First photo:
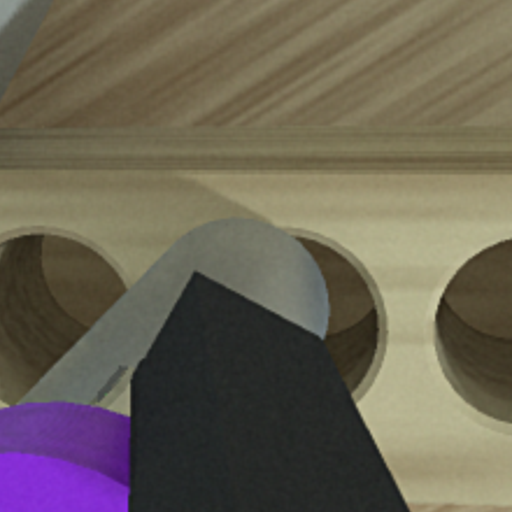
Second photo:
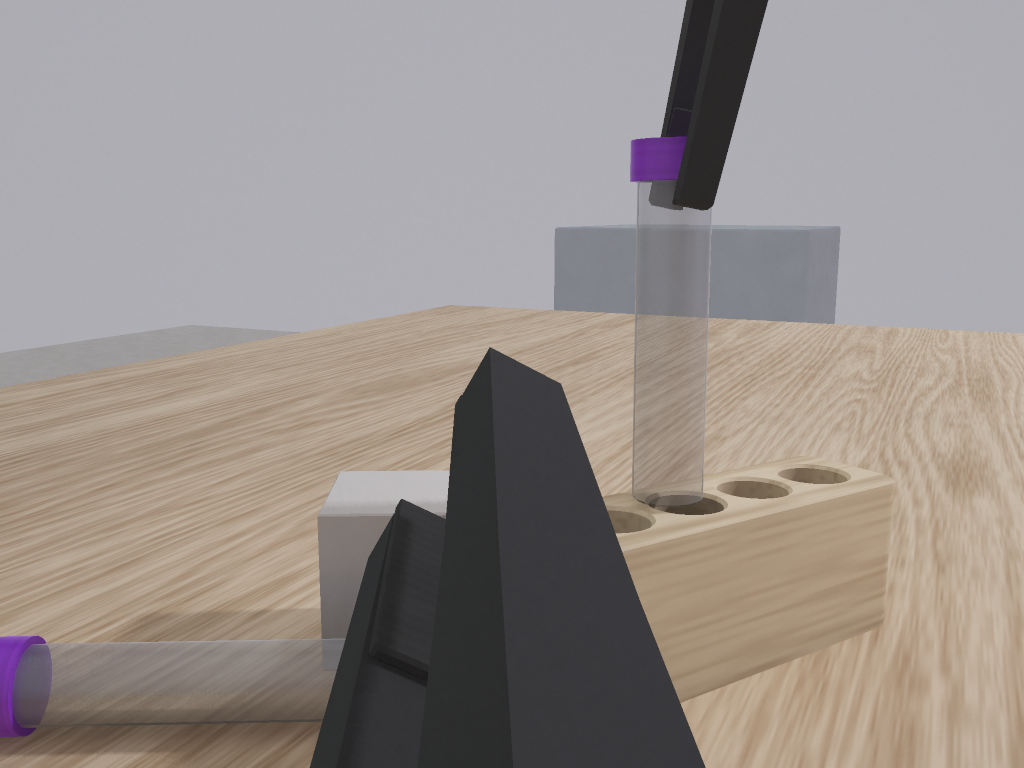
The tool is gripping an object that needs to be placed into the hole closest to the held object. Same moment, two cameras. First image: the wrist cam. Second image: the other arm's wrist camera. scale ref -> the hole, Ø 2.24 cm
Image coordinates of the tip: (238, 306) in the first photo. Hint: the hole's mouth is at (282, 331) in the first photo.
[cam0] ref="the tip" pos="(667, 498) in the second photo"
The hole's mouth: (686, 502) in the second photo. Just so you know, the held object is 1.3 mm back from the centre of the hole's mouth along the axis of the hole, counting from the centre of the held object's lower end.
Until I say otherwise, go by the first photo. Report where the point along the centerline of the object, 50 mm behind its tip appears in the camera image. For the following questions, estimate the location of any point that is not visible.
(171, 417)
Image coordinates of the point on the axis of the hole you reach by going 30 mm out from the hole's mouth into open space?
(254, 396)
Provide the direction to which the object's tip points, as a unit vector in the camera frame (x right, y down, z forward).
[0.15, -0.26, 0.96]
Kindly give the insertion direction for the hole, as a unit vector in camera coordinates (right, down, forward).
[0.15, -0.27, 0.95]
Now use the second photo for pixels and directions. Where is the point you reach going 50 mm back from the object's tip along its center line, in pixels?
(671, 333)
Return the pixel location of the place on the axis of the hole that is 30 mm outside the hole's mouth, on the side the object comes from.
(689, 404)
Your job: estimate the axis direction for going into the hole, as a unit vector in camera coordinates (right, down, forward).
[0.00, 0.98, 0.18]
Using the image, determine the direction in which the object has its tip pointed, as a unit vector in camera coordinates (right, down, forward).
[0.00, 0.98, 0.17]
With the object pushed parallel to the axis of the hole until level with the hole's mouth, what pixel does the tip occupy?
(666, 502)
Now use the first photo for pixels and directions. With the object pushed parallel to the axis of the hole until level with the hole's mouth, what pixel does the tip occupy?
(240, 304)
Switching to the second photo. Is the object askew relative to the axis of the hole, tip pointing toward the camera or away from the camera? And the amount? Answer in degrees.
toward, 0.3°
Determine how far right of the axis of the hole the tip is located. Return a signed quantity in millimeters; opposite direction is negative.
-5.7
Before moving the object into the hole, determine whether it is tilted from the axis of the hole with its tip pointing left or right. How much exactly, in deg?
right, 0.4°
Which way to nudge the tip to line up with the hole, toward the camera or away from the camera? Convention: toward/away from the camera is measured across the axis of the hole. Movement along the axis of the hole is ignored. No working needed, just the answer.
away
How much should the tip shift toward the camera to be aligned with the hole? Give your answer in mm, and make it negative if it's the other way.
-1.2
